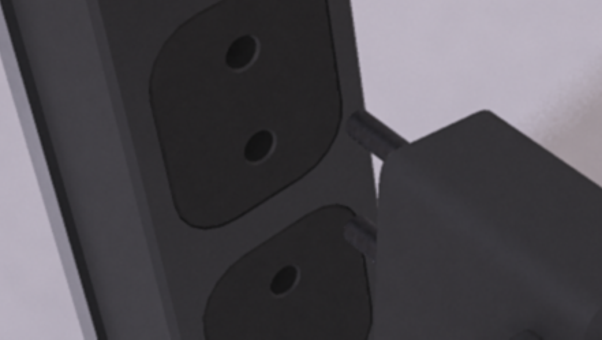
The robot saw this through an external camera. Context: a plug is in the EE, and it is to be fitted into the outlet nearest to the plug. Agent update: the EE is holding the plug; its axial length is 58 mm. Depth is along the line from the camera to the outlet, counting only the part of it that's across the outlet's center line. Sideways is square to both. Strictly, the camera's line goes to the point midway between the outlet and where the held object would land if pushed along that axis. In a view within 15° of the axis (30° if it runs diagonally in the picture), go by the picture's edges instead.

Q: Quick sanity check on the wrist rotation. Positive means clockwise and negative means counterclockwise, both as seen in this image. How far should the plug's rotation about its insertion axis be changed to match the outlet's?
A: -9°
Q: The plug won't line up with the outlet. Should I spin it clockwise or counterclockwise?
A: Spin it 9° counterclockwise.
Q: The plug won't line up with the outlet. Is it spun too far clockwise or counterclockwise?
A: It's spun 9° too far clockwise.
